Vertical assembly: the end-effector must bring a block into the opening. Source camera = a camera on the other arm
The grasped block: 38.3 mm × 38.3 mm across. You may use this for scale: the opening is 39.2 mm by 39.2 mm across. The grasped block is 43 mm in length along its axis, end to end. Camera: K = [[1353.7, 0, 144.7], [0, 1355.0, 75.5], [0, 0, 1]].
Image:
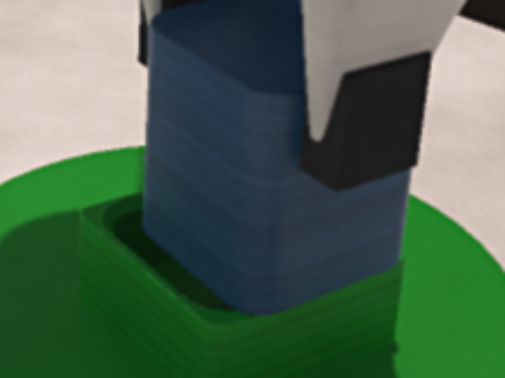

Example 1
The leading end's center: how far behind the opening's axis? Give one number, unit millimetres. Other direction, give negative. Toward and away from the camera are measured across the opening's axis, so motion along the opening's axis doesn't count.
-3.4

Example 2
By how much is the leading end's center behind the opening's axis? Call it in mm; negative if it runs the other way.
-3.4

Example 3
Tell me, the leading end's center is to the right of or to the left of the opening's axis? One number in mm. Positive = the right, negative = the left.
+5.7

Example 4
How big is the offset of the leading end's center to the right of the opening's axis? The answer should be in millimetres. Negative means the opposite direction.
+5.7

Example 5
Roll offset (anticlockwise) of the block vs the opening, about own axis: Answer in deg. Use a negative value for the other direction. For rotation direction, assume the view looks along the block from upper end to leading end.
-0.1

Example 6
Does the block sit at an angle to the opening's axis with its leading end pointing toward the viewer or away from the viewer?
Away

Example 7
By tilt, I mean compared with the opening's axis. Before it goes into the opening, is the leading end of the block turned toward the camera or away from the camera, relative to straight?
away
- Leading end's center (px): (269, 240)
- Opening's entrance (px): (240, 232)
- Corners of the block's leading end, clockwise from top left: (129, 221), (285, 170), (415, 261), (250, 325)
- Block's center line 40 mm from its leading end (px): (285, 47)
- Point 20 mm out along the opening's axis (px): (247, 139)
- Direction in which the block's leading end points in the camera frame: [-0.03, 0.90, 0.44]

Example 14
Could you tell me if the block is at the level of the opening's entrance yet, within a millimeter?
Yes
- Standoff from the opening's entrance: 0.8 mm
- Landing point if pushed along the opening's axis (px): (269, 244)
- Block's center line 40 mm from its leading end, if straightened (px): (286, 45)
